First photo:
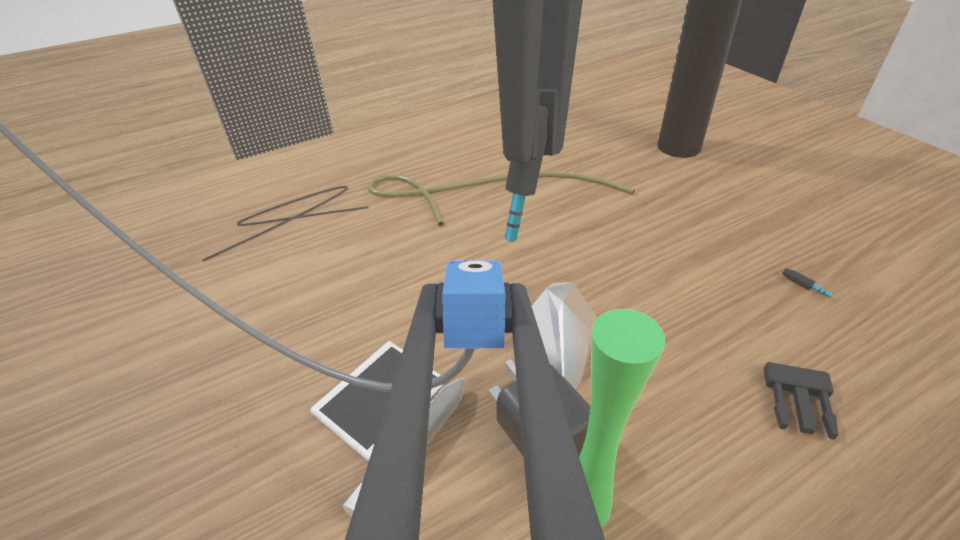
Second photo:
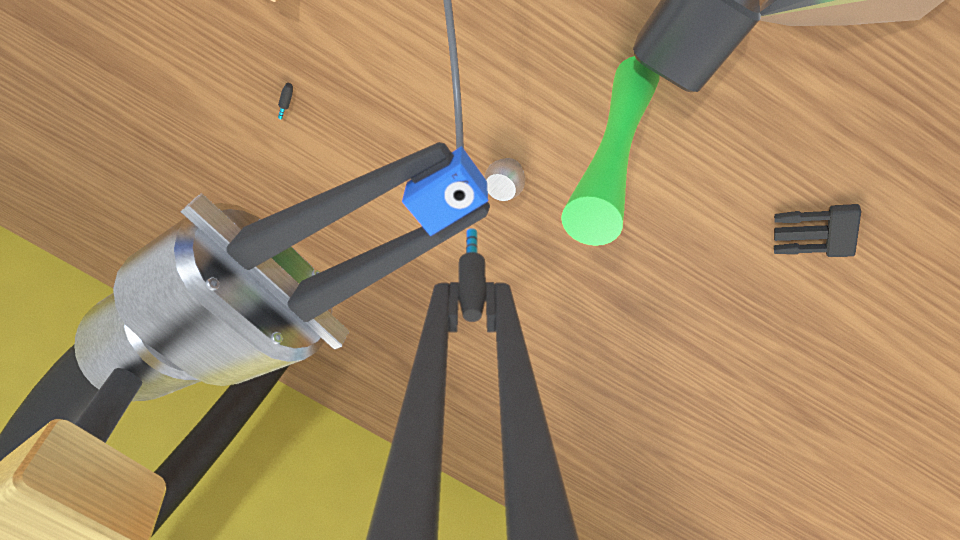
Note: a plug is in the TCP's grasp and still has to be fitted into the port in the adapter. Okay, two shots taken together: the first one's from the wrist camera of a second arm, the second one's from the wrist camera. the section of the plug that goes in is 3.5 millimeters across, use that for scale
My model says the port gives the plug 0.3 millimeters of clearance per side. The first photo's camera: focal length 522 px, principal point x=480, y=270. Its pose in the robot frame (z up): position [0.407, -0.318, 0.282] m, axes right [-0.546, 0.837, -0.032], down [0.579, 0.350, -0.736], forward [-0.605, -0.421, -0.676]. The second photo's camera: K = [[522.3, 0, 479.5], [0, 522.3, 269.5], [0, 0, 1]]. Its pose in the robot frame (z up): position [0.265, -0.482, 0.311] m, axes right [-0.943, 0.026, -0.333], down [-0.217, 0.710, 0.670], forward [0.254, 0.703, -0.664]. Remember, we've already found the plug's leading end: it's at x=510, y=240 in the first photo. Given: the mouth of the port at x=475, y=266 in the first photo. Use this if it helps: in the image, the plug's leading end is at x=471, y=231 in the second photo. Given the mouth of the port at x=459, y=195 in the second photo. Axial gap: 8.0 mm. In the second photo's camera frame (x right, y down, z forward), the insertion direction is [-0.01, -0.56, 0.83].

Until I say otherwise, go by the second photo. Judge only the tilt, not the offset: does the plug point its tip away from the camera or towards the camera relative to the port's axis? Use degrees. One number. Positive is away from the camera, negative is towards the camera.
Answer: -11

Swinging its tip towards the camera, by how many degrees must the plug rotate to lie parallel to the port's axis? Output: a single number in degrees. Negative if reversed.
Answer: -11

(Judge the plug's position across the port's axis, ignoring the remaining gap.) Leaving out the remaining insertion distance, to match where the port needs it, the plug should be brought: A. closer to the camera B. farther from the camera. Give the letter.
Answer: A

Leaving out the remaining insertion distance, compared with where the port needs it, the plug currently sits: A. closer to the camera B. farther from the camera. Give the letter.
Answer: B
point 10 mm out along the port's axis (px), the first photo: x=475, y=231
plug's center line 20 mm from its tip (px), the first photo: x=524, y=168
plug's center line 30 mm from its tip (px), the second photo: x=472, y=301
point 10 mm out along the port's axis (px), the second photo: x=458, y=209
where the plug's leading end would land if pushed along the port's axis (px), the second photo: x=471, y=219
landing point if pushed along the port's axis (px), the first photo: x=509, y=268
